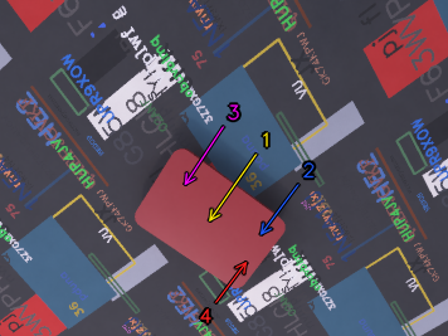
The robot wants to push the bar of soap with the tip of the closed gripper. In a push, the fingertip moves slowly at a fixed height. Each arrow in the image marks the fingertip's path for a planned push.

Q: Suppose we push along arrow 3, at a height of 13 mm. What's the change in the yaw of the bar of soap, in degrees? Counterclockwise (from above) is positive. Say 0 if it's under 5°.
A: 22

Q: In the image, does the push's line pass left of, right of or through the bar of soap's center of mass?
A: Left of it

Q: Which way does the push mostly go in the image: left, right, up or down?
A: down

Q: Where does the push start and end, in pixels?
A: From (223, 126) to (185, 184)
